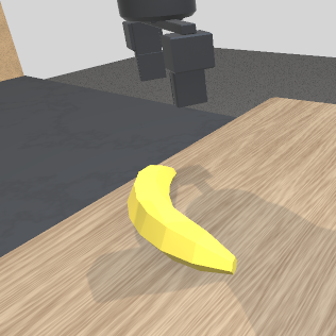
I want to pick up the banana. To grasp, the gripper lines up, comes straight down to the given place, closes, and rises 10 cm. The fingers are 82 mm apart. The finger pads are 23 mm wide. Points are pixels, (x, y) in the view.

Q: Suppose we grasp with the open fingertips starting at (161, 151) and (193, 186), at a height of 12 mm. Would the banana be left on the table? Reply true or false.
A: true
